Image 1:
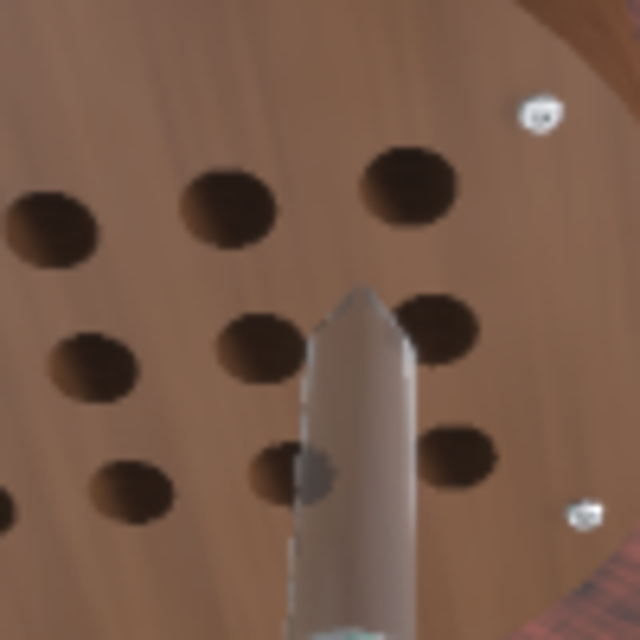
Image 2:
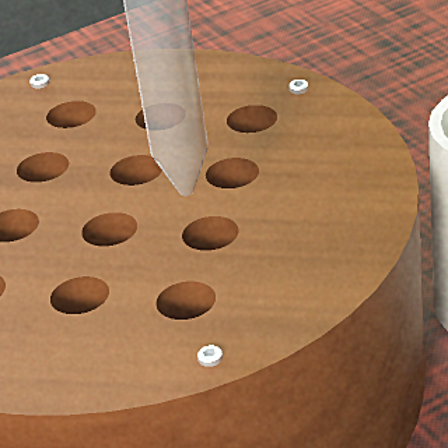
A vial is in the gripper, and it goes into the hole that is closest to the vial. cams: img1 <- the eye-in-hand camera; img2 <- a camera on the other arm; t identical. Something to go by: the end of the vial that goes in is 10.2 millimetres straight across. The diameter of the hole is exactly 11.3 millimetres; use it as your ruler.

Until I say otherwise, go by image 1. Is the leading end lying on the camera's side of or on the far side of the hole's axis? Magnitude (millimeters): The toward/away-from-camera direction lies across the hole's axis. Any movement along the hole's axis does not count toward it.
Camera's side, 1.4 mm
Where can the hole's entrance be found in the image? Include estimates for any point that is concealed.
[408, 187]
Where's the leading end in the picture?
[361, 295]
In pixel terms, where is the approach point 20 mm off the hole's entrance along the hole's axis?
[412, 297]
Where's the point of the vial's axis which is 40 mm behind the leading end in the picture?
[350, 601]
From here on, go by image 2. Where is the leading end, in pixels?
[186, 191]
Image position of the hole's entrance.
[185, 300]
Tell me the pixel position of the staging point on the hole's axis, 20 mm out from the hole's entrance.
[170, 214]
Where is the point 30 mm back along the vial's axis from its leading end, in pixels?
[161, 41]
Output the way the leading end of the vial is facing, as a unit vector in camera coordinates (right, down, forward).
[0.07, 0.75, 0.66]
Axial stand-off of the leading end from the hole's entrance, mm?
21.4 mm
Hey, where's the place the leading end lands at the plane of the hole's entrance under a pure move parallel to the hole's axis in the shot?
[202, 284]
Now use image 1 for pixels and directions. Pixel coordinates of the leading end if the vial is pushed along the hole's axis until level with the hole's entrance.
[363, 178]
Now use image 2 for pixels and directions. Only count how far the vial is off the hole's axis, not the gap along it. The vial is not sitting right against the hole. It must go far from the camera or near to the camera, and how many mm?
Near to the camera, by 4.0 mm.
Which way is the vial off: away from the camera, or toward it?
away
